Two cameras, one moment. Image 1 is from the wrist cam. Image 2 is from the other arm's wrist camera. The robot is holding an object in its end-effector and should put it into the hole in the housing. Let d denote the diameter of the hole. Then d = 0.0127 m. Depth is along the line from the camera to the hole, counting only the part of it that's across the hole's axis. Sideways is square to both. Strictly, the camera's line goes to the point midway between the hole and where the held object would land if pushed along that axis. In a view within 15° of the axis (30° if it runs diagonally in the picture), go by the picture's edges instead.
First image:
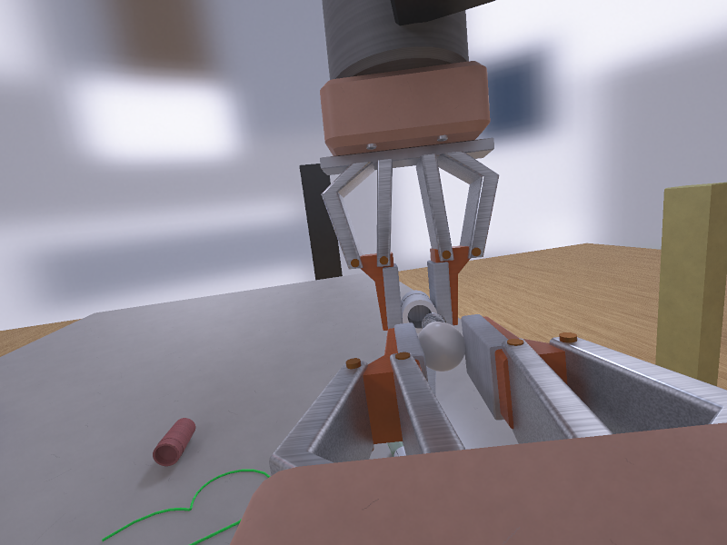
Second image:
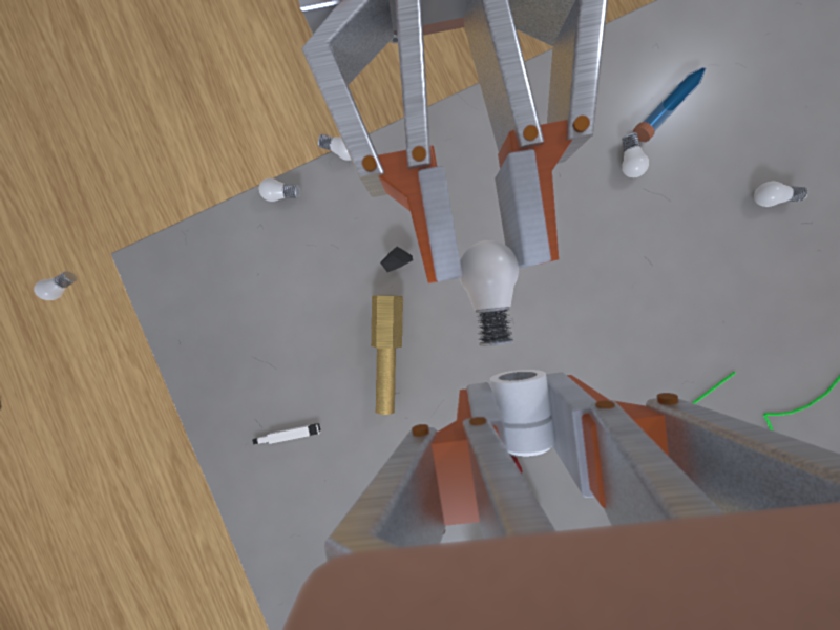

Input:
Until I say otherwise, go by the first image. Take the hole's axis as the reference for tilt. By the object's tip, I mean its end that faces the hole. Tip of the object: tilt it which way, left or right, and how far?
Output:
3° to the left
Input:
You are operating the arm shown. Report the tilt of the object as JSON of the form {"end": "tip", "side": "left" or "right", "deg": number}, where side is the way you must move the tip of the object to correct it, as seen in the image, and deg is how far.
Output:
{"end": "tip", "side": "left", "deg": 3}
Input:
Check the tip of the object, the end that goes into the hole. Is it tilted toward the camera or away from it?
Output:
Toward the camera
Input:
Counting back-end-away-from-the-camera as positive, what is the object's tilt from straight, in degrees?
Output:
2 degrees
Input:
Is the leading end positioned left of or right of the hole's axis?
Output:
Right
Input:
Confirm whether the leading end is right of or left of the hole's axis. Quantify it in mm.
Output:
Right, 4.8 mm
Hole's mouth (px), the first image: (420, 316)
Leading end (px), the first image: (433, 323)
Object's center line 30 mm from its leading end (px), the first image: (442, 352)
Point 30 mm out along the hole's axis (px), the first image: (427, 337)
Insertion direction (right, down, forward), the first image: [0.06, -0.17, 0.98]
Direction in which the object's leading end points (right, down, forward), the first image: [0.09, -0.22, 0.97]
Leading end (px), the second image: (496, 344)
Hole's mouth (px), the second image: (517, 375)
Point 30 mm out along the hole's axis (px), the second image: (504, 286)
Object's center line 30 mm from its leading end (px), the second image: (486, 254)
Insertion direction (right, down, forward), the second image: [0.15, 0.99, 0.04]
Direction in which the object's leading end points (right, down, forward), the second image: [0.11, 0.99, -0.02]
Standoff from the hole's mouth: 11.4 mm
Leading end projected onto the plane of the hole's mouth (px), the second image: (501, 377)
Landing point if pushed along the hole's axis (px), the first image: (430, 316)
